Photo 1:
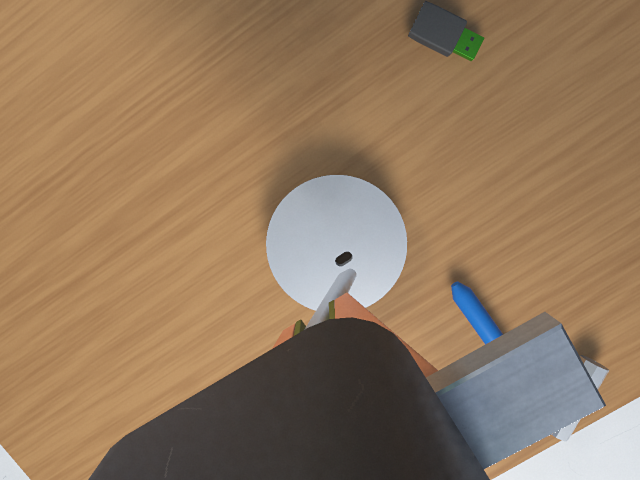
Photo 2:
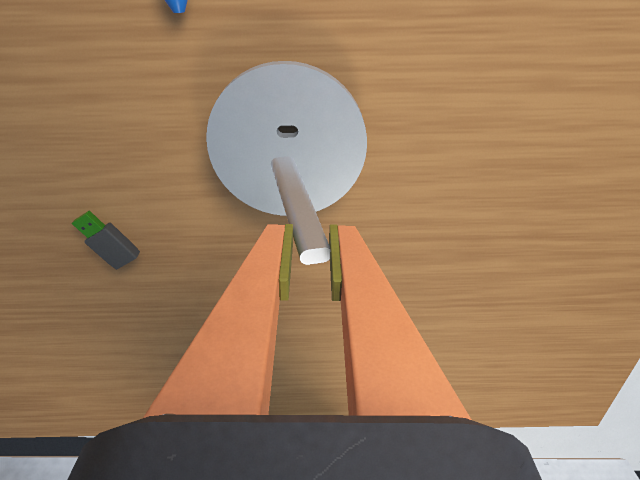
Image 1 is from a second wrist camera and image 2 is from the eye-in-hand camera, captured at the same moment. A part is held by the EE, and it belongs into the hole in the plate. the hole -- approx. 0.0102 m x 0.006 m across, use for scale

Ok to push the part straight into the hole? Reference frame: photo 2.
Not yet. Tilt the part's back end 13 degrees left, pivoting on its tip. Shift the part 0.7 mm farther from the camera. Then push it straight in.
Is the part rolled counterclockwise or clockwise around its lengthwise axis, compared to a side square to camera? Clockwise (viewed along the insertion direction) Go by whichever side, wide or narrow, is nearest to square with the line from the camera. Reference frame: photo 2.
clockwise
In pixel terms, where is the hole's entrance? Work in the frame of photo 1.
(343, 259)
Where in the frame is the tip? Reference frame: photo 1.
(346, 276)
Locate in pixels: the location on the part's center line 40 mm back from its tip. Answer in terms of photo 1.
(327, 310)
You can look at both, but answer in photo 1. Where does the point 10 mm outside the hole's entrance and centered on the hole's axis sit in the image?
(344, 262)
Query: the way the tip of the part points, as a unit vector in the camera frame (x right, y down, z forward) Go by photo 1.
[0.24, -0.24, 0.94]
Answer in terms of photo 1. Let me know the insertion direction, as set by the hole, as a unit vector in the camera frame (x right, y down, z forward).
[0.03, -0.16, 0.99]
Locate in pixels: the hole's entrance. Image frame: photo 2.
(287, 131)
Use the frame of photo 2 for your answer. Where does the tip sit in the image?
(282, 163)
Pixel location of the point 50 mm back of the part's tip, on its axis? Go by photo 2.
(309, 237)
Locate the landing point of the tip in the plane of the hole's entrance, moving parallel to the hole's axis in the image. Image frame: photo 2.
(287, 130)
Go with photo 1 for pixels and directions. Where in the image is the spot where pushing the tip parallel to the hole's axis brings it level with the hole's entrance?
(344, 260)
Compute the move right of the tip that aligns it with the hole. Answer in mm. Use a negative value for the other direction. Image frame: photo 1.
-0.4
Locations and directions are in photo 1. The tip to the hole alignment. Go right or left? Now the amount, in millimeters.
left, 0.4 mm
